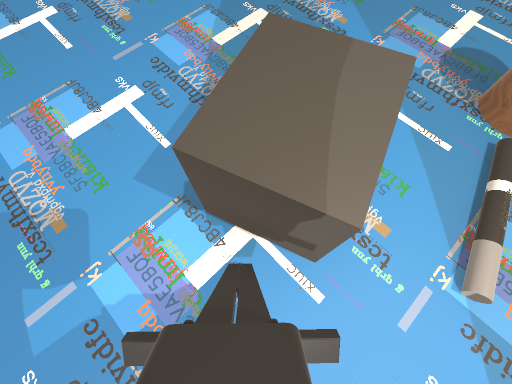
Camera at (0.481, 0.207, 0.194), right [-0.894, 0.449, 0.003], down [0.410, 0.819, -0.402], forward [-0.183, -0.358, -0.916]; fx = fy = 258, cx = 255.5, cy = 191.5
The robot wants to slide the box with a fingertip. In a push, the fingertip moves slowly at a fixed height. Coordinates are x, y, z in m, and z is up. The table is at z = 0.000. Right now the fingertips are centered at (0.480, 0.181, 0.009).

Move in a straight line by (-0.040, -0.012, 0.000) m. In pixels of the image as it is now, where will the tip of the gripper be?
(282, 226)

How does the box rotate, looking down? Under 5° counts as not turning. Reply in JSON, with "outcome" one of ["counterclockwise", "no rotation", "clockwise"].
{"outcome": "counterclockwise"}
